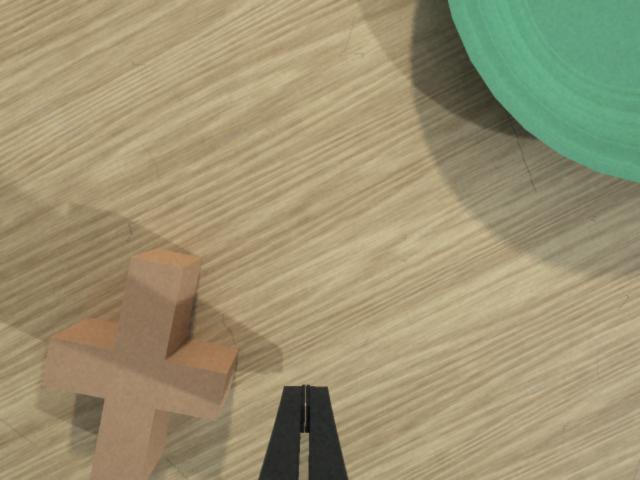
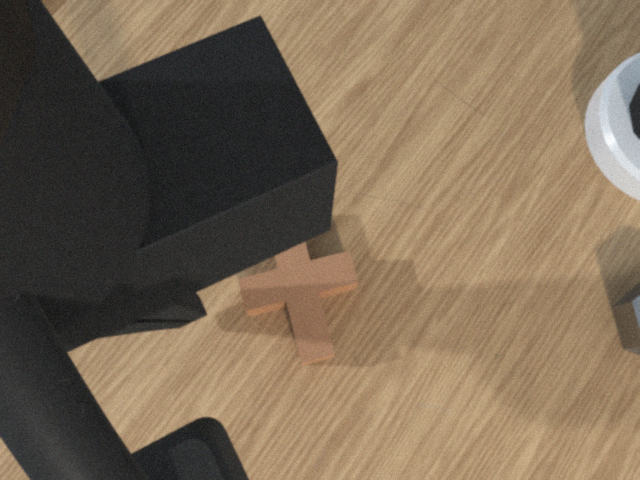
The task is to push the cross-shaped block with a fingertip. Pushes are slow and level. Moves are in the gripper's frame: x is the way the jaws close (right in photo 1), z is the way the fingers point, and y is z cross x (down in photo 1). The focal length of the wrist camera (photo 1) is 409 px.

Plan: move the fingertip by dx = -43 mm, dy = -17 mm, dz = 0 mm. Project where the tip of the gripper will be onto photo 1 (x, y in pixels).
(184, 349)

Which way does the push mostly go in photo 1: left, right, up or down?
left

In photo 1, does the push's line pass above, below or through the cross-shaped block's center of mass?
Above it

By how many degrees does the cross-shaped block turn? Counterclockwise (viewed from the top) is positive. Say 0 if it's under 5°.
18
